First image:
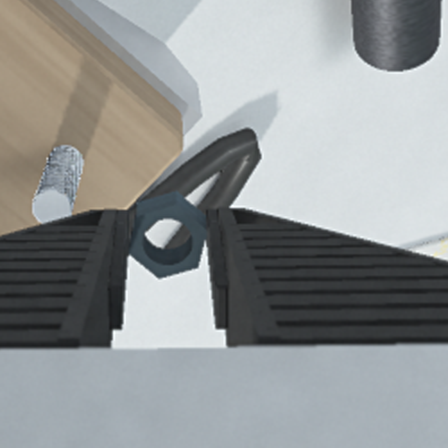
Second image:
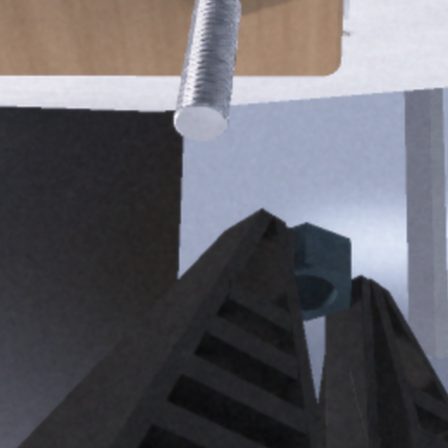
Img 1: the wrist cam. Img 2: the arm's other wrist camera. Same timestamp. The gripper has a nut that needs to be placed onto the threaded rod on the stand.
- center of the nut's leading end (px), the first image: (167,226)
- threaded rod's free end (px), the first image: (52,208)
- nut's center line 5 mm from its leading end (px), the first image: (167,242)
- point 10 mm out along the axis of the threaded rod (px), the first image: (43,236)
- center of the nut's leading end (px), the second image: (306,251)
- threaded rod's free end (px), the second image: (200,124)
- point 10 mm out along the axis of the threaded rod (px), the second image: (189,199)
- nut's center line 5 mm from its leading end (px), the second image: (305,292)
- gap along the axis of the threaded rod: 7.5 mm
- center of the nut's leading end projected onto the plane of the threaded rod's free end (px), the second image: (306,195)
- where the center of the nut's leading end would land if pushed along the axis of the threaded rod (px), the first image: (167,206)

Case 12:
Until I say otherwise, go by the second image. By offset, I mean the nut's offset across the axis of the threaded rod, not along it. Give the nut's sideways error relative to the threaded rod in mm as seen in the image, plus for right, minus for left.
+12.4 mm

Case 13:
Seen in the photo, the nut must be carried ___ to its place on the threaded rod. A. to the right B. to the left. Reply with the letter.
B

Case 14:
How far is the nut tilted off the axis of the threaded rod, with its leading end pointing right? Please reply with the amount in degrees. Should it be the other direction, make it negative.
1.2

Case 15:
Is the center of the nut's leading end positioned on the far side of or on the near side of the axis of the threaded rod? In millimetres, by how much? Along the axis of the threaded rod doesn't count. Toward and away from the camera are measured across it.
far side, 11.2 mm

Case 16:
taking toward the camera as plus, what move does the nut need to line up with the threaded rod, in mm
+11.2 mm

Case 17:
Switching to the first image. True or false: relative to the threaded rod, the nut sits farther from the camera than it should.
False

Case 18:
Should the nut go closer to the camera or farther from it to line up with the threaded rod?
Farther
